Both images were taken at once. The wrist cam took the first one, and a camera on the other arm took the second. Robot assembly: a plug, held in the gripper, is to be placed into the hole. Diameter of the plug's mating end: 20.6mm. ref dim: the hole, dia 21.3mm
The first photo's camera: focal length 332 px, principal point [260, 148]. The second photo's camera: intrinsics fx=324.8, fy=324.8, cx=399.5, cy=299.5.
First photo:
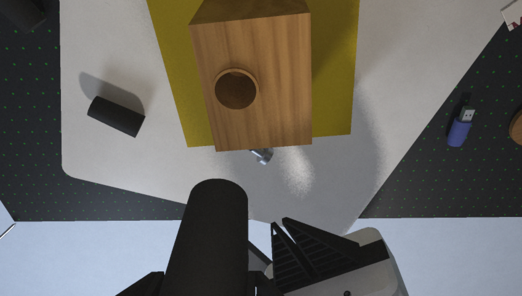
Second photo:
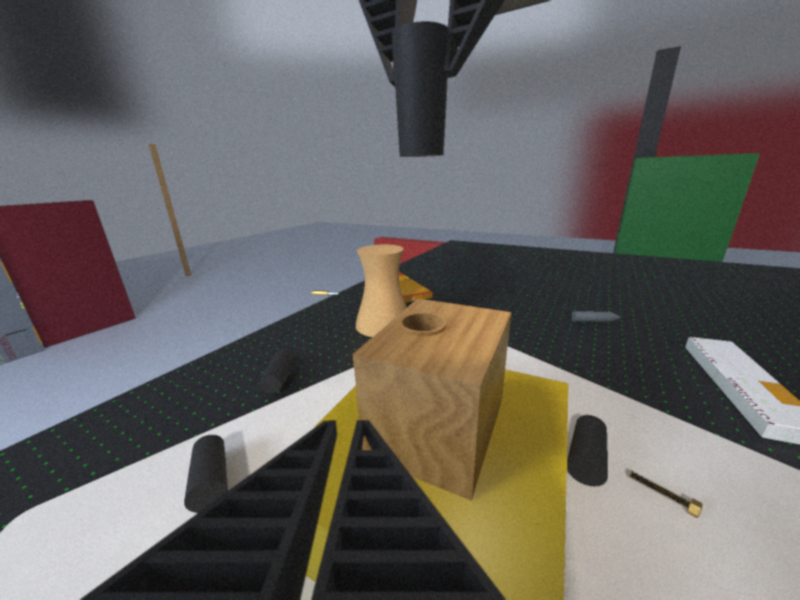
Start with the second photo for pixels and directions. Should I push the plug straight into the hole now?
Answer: Yes. It's lined up and straight, so push it straight in.
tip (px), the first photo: [218, 200]
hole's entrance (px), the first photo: [235, 91]
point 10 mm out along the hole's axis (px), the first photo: [234, 100]
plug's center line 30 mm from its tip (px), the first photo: [205, 287]
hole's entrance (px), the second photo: [422, 321]
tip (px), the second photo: [421, 156]
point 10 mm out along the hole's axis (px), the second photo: [422, 303]
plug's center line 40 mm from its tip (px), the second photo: [420, 41]
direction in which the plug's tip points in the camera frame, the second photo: [0.03, 0.93, 0.37]
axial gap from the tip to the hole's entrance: 78.3 mm
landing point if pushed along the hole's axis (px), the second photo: [422, 321]
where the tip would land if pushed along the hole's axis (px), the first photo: [235, 91]
